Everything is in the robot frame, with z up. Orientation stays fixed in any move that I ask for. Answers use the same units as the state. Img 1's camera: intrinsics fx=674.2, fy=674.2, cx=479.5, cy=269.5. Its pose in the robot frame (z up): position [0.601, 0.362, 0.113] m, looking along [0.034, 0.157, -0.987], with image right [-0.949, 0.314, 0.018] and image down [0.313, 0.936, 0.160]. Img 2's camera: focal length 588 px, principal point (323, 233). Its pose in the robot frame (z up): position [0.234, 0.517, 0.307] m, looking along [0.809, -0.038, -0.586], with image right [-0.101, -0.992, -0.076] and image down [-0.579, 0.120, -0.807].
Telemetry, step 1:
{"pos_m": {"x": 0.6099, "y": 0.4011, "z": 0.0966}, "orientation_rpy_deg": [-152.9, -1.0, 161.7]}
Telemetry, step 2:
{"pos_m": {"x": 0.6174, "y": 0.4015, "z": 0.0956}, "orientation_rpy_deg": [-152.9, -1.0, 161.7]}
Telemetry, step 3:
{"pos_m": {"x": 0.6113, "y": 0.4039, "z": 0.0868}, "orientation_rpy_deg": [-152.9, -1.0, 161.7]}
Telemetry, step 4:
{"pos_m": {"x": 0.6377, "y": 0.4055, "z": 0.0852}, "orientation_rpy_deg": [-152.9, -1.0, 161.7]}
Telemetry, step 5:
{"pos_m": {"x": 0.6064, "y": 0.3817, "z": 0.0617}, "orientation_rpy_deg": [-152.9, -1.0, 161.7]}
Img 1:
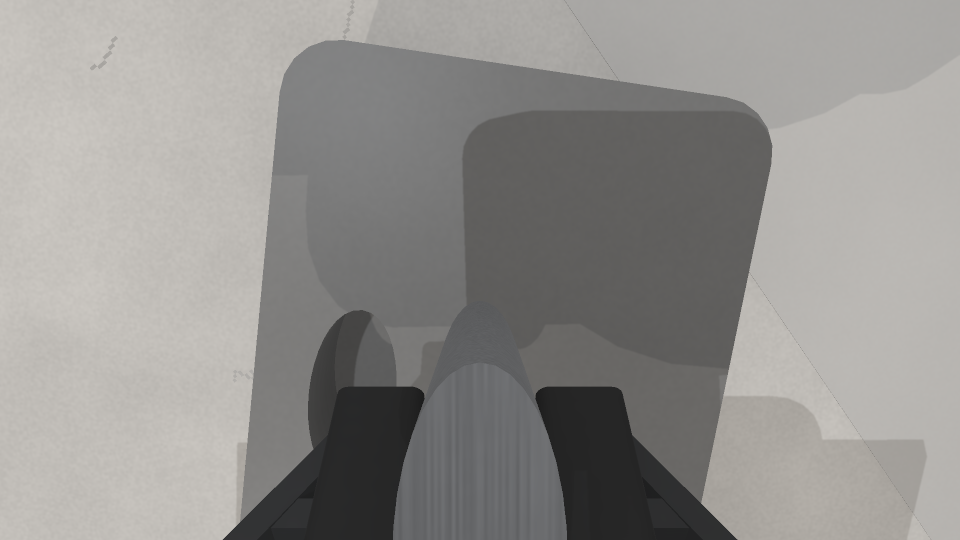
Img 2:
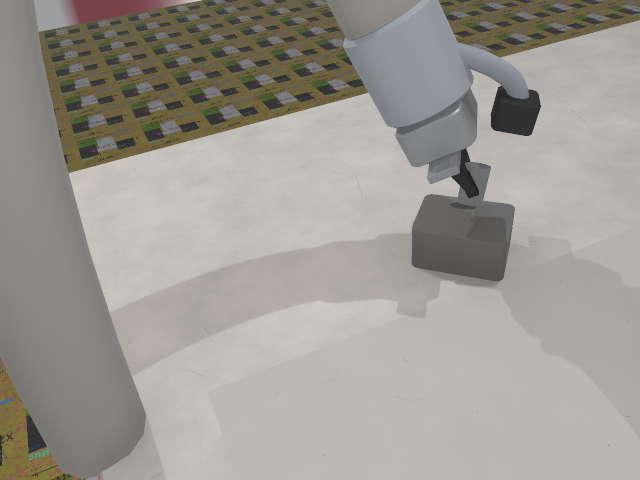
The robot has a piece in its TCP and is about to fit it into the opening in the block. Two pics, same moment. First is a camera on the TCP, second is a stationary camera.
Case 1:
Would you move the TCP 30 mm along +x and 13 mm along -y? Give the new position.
{"x": 0.6364, "y": 0.3687, "z": 0.0617}
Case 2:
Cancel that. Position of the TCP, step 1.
{"x": 0.6099, "y": 0.4011, "z": 0.0966}
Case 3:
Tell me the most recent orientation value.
[-152.9, -1.0, 161.7]
